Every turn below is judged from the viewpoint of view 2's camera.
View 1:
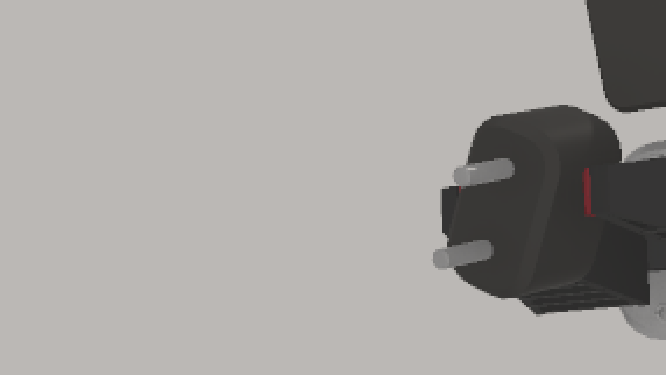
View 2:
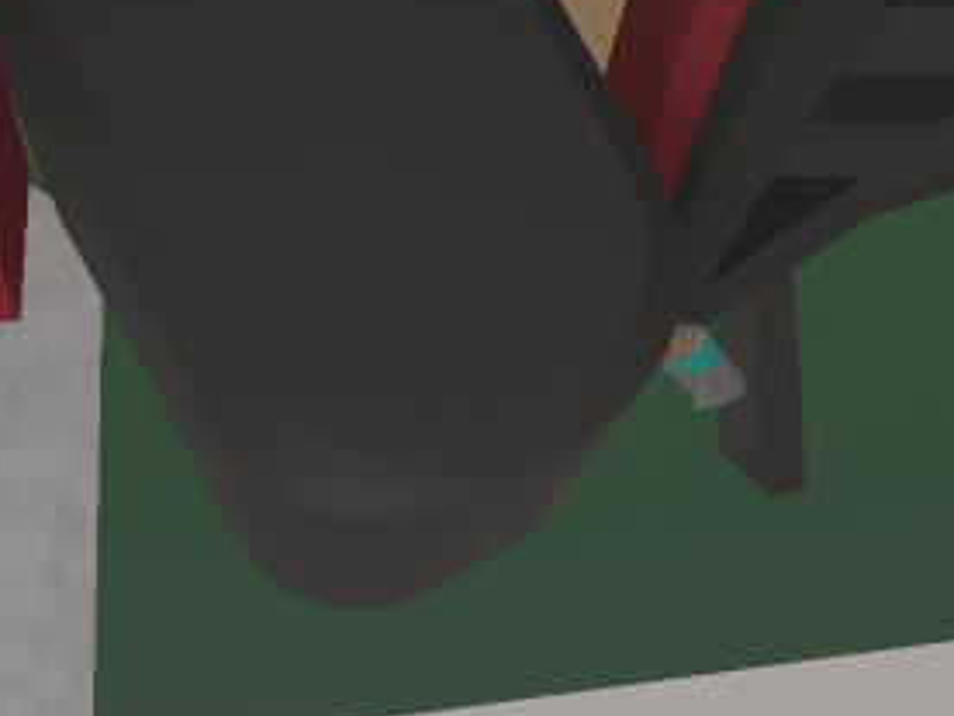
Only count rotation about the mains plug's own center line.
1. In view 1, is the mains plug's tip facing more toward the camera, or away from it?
toward
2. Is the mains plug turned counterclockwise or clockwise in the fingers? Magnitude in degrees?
29° counterclockwise
